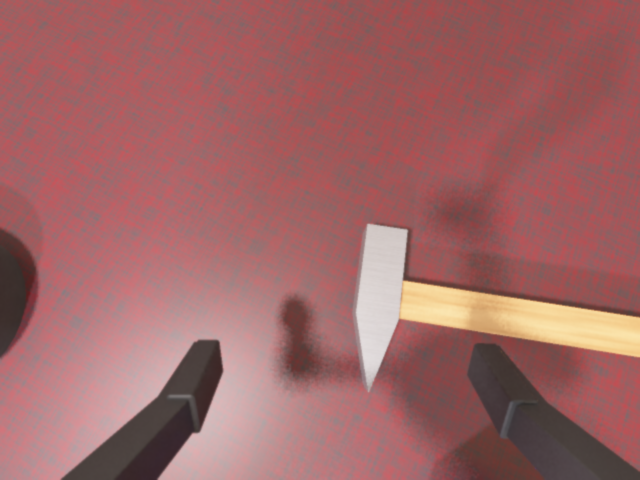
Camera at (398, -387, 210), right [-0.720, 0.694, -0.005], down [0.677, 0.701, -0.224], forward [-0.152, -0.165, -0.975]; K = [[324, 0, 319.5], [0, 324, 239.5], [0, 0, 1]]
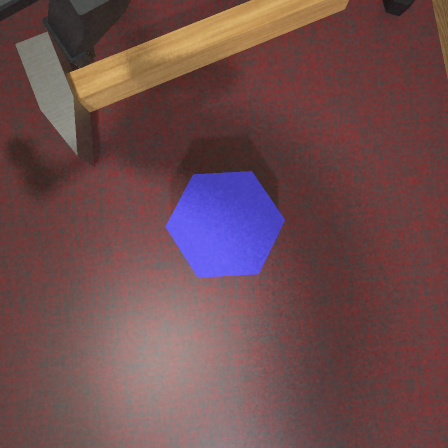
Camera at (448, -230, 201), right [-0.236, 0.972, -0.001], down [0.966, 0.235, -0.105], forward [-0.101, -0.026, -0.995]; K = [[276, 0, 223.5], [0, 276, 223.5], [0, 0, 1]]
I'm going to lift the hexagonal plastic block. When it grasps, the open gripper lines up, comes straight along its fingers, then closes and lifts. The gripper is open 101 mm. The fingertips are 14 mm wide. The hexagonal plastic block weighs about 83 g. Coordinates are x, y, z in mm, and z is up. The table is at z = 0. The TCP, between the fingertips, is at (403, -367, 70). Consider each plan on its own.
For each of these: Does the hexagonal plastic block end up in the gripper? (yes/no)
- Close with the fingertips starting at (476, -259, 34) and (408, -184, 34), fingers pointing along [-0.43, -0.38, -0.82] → no
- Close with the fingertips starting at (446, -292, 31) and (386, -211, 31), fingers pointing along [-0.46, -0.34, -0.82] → no
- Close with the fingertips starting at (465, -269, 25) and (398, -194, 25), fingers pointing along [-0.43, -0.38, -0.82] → yes
